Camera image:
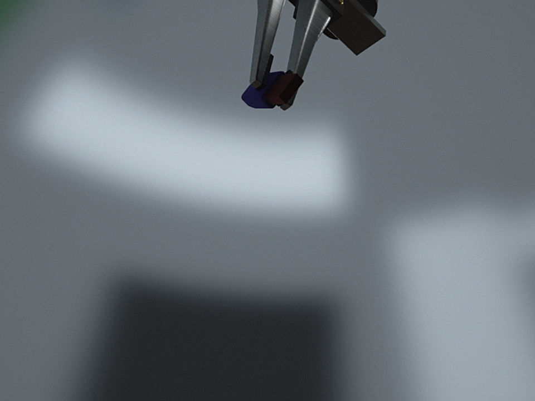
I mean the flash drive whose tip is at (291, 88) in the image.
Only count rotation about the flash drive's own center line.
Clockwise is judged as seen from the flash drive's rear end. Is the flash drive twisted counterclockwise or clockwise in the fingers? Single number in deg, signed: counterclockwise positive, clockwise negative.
8

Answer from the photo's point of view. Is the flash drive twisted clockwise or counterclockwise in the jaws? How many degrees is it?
clockwise, 8°

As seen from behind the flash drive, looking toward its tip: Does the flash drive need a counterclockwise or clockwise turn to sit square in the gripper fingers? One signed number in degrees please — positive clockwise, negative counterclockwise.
8
